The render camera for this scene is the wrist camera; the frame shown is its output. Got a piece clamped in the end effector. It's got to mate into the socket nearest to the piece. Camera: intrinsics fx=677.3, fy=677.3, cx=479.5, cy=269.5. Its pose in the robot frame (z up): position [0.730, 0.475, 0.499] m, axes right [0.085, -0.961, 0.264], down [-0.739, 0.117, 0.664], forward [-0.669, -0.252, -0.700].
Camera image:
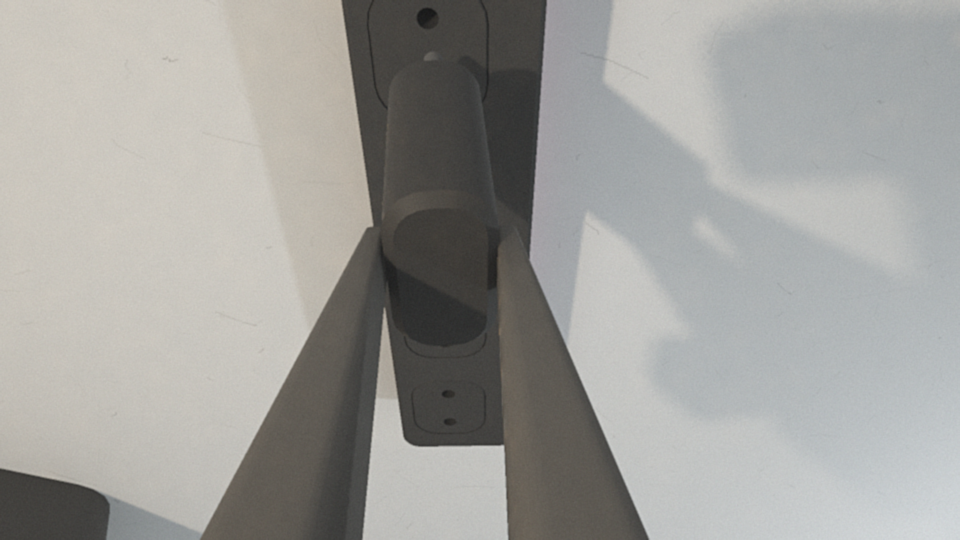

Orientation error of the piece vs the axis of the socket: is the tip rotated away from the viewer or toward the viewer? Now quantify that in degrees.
0 deg

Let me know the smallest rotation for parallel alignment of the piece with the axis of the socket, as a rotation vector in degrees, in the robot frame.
[-3, 0, 0]

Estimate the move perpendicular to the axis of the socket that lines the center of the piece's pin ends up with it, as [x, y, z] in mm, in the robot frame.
[4.2, 1.9, -0.4]

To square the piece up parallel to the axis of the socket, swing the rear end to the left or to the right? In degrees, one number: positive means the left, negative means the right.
3

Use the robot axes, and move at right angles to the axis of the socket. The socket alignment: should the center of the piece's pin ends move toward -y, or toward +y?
+y

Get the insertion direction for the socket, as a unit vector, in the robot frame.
[0.02, -0.25, -0.97]

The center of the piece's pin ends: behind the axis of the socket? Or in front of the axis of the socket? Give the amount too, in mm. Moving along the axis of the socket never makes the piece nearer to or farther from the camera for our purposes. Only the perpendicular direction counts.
Behind, 4 mm

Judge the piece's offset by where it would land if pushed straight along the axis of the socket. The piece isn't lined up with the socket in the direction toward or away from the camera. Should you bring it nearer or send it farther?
Nearer
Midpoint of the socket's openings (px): (429, 56)
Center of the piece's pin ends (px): (435, 96)
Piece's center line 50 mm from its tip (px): (440, 231)
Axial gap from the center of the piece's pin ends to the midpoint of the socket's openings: 12 mm
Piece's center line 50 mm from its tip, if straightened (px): (426, 232)
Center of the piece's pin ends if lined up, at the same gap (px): (427, 80)
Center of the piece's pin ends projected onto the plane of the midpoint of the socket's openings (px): (436, 72)
